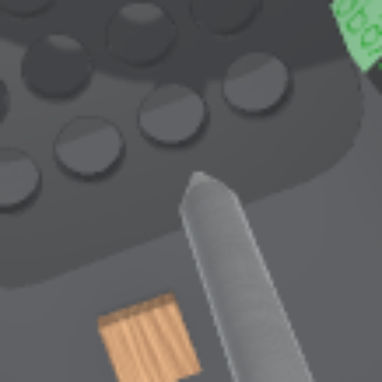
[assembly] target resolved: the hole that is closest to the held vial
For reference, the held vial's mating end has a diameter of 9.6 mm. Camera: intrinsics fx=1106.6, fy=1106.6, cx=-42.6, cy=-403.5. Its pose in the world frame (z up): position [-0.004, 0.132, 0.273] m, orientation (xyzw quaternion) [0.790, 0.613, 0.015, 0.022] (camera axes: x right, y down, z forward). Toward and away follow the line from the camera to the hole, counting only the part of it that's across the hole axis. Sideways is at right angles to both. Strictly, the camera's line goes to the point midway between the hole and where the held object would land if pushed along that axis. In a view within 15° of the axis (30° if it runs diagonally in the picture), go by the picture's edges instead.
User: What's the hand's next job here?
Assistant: It's lined up and straight, so slide it straight in.
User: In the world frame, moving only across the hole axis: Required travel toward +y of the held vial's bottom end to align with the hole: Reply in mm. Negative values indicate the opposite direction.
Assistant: -0.4
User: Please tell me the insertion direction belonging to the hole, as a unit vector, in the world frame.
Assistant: [0.00, 0.00, -1.00]
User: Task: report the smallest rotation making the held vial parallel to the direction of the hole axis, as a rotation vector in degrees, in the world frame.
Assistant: [0, -1, 0]
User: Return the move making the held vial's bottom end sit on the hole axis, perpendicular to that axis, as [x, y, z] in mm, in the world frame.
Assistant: [0.7, -0.4, 0.0]
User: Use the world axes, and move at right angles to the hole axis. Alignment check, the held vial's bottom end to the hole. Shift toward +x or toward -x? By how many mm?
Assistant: 0.7 mm +x
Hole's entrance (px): (173, 118)
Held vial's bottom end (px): (198, 178)
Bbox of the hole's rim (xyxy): [140, 86, 207, 151]
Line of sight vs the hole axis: 30 degrees
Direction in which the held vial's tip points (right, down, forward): [0.00, -0.06, 1.00]
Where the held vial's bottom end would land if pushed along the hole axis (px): (174, 114)
